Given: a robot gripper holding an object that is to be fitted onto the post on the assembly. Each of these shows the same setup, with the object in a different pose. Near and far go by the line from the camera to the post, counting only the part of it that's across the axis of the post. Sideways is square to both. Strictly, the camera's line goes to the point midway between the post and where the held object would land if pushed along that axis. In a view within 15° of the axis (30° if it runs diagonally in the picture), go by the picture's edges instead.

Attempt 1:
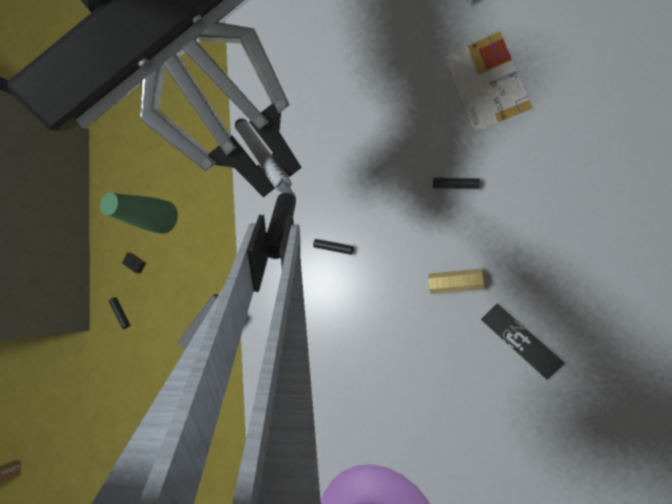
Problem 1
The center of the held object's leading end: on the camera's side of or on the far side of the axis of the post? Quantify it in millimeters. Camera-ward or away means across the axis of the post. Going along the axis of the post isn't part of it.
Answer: camera's side, 5.0 mm
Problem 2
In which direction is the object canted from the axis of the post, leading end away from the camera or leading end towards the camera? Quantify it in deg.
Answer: away, 16 degrees
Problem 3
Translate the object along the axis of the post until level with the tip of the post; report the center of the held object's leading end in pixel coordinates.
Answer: [283, 196]

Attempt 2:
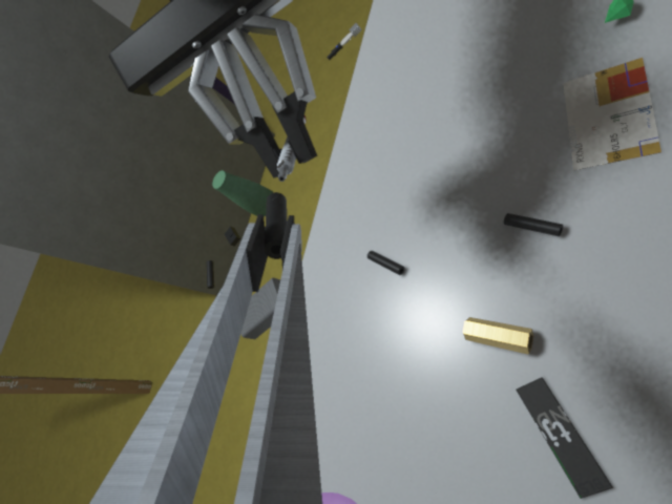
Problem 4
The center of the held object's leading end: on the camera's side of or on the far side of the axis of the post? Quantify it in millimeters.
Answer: far side, 2.0 mm
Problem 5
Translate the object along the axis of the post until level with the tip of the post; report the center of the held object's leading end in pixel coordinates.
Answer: [282, 182]

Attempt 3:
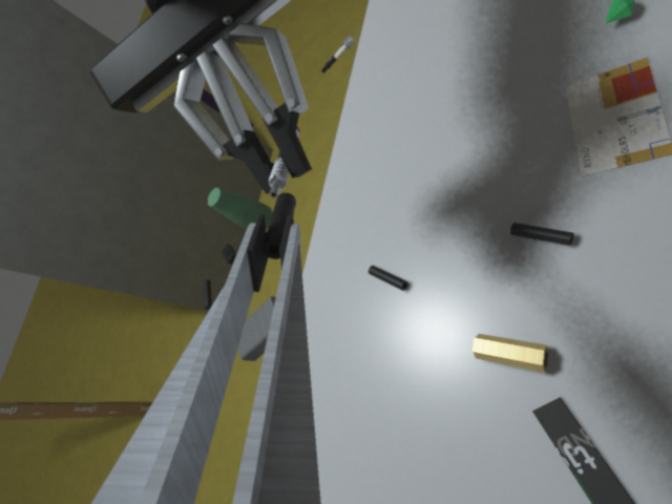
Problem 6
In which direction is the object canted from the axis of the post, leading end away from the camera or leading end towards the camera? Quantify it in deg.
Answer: towards, 2 degrees
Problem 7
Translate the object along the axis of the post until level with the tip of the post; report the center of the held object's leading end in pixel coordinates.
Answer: [287, 198]

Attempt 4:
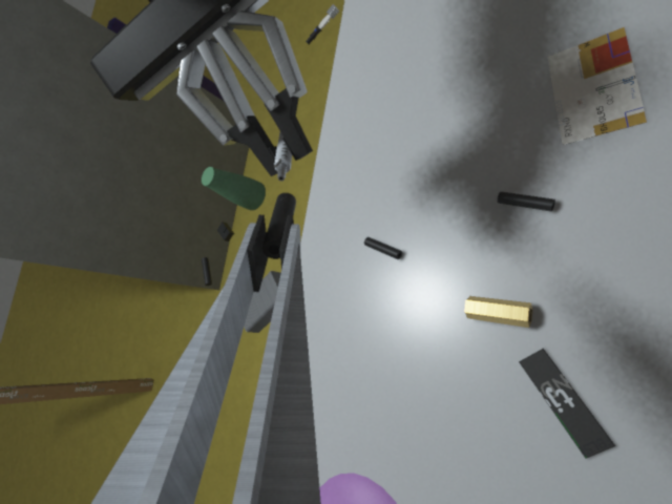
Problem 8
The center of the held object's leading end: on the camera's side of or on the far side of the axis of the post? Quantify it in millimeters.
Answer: far side, 0.7 mm
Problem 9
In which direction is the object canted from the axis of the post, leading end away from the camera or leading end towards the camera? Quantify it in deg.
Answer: away, 2 degrees
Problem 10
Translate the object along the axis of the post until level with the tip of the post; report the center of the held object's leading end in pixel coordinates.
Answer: [288, 180]

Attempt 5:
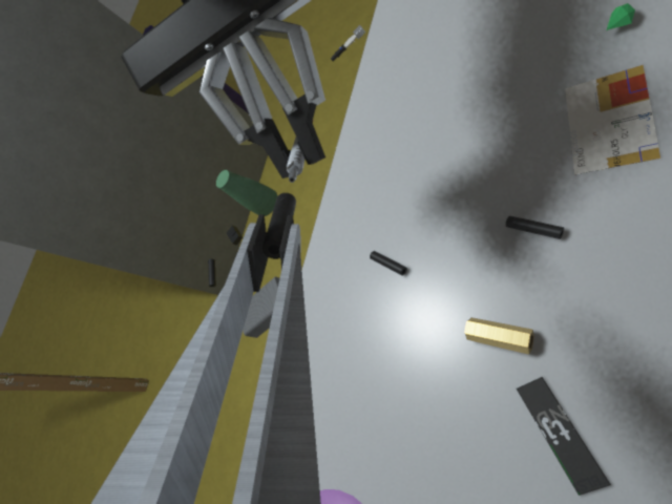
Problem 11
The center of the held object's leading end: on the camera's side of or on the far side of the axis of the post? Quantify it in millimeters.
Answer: 0.0 mm
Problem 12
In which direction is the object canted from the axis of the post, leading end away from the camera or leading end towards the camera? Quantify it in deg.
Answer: 0 degrees
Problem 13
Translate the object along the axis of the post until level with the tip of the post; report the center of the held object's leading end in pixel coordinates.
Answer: [291, 179]

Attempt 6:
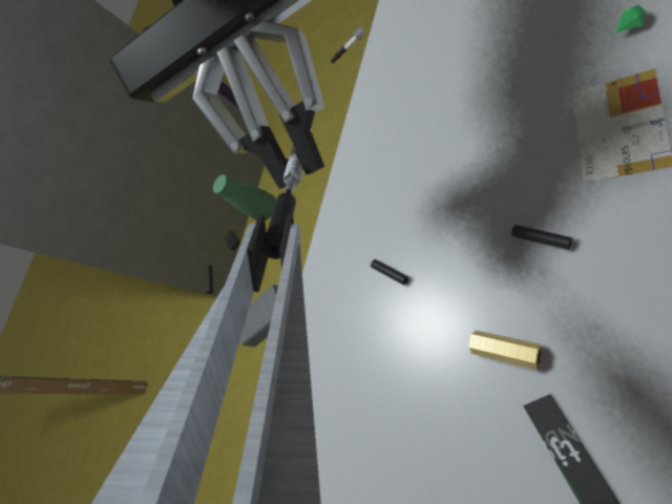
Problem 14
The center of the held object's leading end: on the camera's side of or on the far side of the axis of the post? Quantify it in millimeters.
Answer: 0.0 mm
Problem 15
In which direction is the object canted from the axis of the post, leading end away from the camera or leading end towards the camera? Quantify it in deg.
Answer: 0 degrees
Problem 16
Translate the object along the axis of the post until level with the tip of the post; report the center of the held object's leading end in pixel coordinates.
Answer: [288, 191]

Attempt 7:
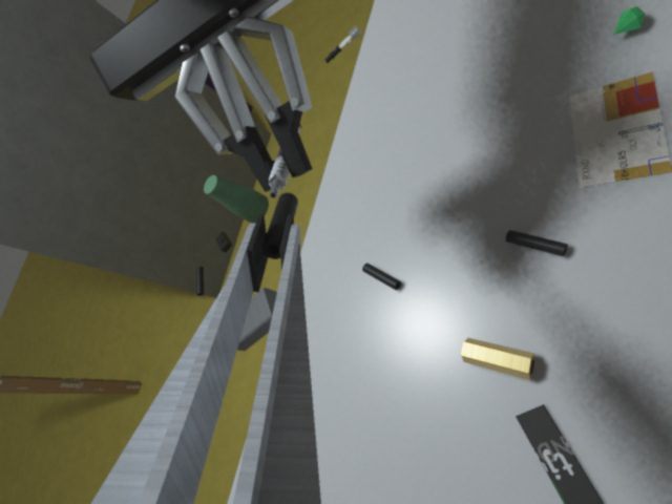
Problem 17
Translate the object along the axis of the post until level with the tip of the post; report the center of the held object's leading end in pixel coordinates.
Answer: [288, 199]

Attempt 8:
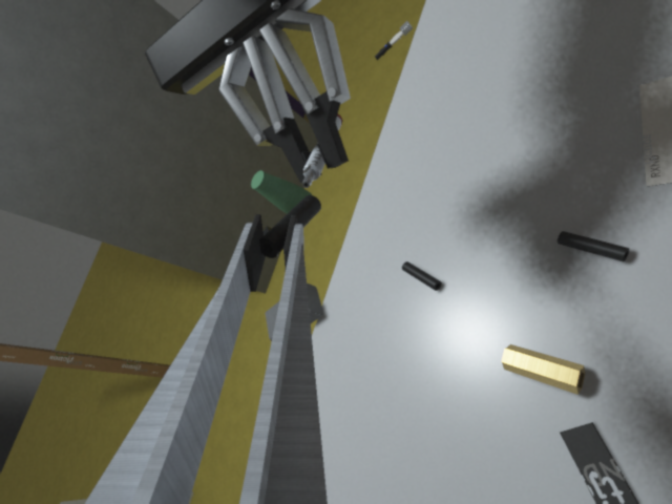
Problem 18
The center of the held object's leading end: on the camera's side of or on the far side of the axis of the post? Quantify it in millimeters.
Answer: far side, 4.1 mm
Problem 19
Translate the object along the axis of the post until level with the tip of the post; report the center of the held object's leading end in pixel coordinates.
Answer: [315, 196]
